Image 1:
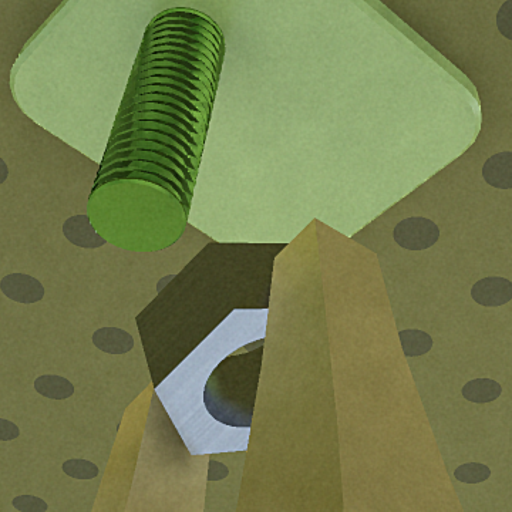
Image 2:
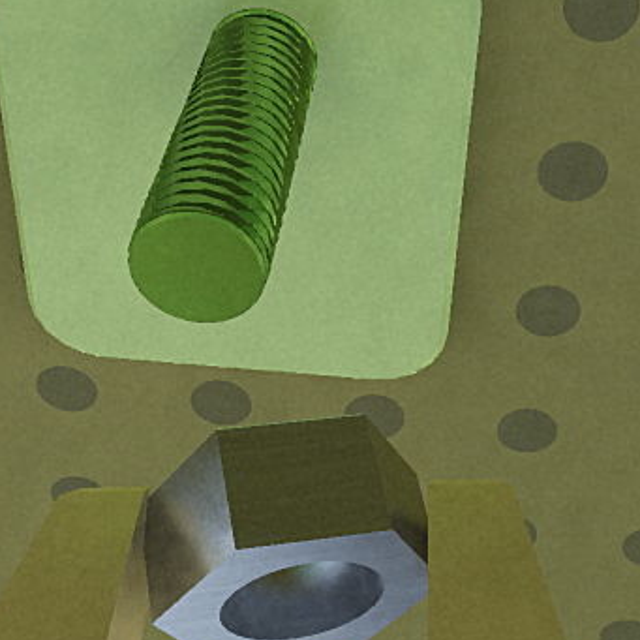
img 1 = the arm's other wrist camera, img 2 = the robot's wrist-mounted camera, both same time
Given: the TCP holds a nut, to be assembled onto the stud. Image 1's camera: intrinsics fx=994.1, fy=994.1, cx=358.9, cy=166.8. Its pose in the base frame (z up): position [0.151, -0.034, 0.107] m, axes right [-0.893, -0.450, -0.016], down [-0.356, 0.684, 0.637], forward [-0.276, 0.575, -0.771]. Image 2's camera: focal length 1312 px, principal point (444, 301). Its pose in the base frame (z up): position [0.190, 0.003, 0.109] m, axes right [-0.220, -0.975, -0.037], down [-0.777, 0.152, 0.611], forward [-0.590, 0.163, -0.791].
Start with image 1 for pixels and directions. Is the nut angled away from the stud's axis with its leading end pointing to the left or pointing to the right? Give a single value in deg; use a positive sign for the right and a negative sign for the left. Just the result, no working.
-20

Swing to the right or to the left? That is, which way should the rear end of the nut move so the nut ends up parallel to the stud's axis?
left

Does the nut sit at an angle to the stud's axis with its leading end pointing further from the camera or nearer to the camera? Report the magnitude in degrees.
further, 8°
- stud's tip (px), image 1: (136, 218)
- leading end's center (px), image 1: (238, 312)
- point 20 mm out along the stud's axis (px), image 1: (89, 385)
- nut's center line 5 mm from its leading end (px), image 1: (254, 352)
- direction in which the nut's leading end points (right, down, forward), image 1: [-0.35, -0.56, 0.75]
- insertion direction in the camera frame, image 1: [0.02, -0.64, 0.77]
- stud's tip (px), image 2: (196, 271)
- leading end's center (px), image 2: (281, 485)
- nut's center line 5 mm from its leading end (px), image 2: (293, 552)
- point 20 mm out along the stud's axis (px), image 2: (131, 478)
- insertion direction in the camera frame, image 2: [0.04, -0.61, 0.79]
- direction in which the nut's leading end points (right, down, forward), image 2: [-0.23, -0.78, 0.59]
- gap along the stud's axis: 12 mm
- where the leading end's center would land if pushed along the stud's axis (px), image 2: (302, 371)
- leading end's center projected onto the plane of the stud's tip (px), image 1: (252, 223)

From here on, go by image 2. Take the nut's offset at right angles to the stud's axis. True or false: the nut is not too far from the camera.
False

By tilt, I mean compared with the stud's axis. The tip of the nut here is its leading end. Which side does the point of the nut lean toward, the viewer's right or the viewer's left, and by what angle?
The viewer's left, 19°

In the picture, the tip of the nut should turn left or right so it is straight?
right

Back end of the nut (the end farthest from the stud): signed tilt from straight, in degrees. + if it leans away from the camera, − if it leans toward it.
10°

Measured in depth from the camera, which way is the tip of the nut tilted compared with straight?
Toward the camera
